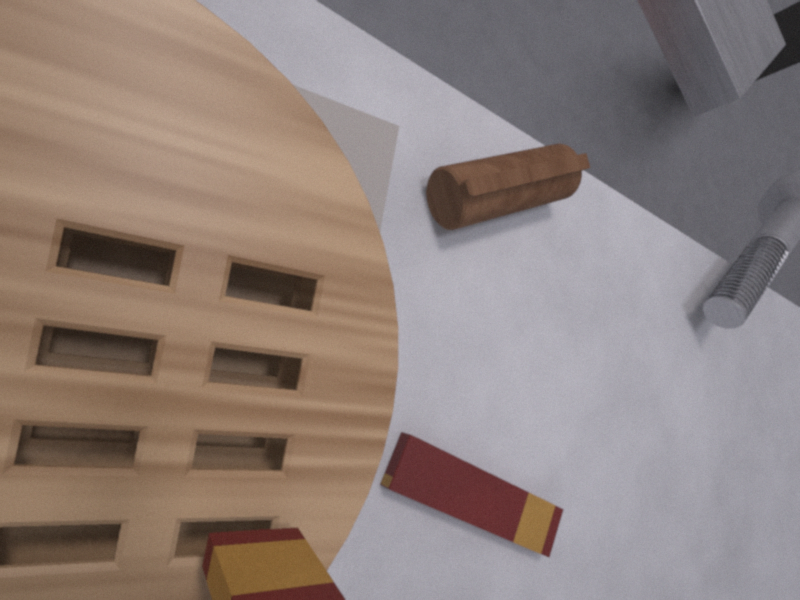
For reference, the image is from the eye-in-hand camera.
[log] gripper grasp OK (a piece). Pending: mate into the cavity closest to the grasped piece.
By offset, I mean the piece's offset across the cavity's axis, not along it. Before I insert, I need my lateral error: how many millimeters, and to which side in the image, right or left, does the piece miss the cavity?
4.3 mm, right
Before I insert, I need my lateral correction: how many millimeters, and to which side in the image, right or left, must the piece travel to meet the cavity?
4.3 mm, left
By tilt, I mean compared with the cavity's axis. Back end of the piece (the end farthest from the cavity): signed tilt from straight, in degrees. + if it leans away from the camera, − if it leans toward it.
5.3°
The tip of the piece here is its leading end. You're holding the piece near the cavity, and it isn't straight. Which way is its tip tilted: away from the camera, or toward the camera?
toward
